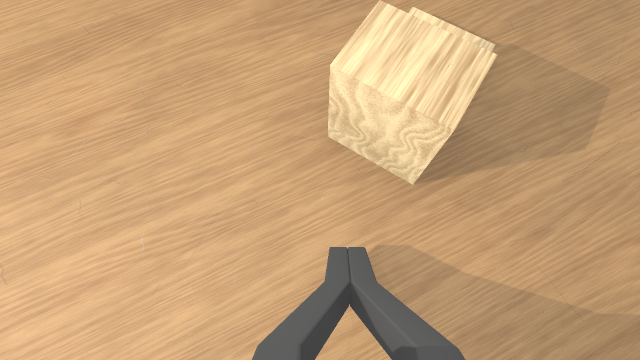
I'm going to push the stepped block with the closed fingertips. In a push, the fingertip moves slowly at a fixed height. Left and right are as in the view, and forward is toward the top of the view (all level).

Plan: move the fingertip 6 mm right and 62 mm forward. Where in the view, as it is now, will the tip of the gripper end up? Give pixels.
(356, 127)

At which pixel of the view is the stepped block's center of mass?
(406, 92)

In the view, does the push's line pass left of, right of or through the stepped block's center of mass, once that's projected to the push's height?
Left of it

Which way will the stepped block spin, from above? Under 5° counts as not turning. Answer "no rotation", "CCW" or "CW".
CW
